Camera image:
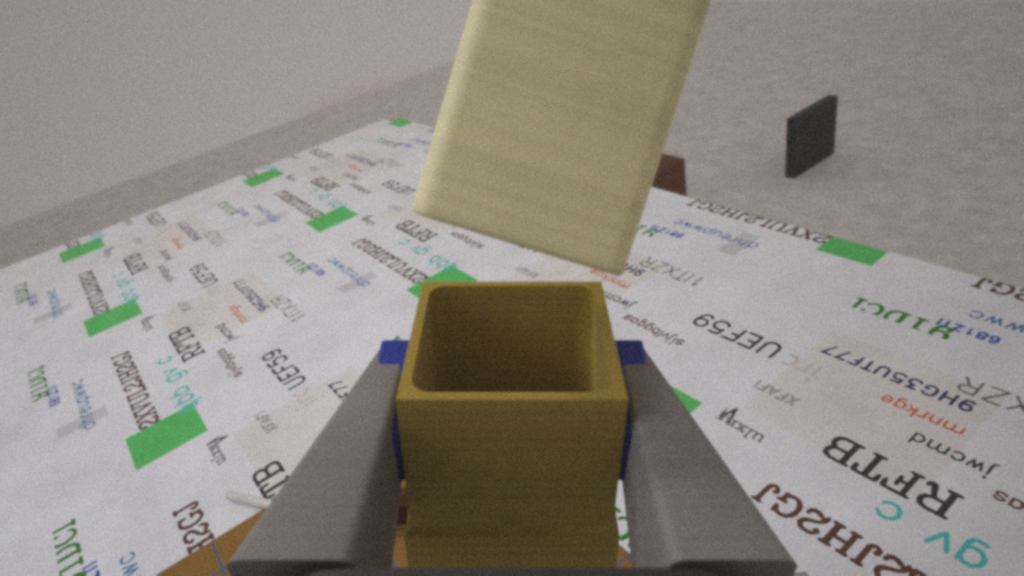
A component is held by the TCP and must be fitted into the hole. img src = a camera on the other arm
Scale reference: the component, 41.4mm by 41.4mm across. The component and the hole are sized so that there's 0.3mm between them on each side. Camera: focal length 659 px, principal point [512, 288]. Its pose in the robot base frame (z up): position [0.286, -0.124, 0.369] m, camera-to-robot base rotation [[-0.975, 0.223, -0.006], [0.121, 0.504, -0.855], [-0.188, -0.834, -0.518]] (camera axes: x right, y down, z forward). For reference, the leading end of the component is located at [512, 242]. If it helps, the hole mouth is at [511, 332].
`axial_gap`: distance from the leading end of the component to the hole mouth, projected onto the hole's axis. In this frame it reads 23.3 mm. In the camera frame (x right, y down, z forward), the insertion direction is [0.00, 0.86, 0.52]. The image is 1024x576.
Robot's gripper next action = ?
Tilt the component's rear end 17 deg left and 27 deg towards the camera, pivoting on its leading end. Then push it straight in.
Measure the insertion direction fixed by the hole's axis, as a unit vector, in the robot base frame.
[0.19, -0.01, -0.98]
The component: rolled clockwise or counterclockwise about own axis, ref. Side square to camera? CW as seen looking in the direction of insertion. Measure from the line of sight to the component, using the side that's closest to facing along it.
counterclockwise
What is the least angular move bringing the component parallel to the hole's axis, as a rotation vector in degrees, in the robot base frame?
[-23, 21, -5]
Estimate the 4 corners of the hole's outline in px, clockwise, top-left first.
[430, 285], [593, 285], [615, 392], [408, 392]
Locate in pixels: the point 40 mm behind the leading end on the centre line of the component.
[569, 58]
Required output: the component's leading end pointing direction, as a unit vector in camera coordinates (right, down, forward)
[-0.29, 0.95, 0.08]
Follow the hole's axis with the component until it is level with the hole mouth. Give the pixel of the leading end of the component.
[512, 332]
